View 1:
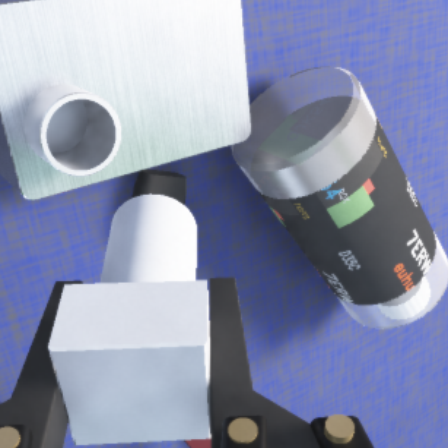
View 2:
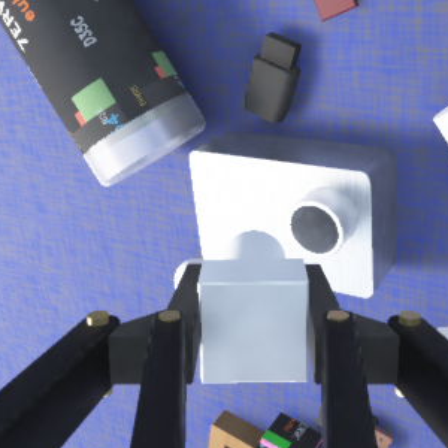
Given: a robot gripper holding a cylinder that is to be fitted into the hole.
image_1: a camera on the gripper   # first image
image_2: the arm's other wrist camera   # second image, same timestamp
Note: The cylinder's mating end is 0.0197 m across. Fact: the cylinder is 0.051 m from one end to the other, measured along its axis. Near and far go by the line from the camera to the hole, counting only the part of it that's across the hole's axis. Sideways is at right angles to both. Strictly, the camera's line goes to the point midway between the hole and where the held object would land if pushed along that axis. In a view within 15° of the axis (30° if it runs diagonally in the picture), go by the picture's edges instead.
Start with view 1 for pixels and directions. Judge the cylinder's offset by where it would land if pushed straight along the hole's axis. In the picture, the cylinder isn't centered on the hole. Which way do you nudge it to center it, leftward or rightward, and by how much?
Rightward, 1.7 mm
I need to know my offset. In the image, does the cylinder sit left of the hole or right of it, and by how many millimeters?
Left of it, 1.7 mm
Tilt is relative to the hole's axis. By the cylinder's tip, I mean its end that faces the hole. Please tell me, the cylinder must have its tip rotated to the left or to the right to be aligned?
To the left.
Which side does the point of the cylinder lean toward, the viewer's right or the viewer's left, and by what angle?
The viewer's right, 30.1°
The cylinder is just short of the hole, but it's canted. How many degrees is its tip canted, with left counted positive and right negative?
-30.1°
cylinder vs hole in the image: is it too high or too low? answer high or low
low
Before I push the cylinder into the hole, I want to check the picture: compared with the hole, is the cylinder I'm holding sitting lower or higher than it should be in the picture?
lower
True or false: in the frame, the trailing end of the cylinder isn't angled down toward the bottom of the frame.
False
